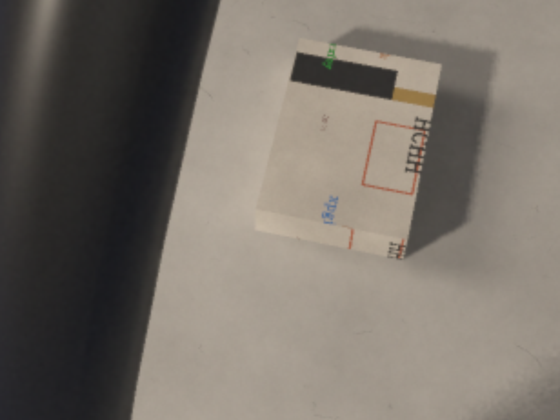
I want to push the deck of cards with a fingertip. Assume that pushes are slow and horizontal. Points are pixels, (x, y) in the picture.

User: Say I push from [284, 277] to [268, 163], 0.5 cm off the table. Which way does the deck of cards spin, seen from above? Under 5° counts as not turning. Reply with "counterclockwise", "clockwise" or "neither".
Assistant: clockwise
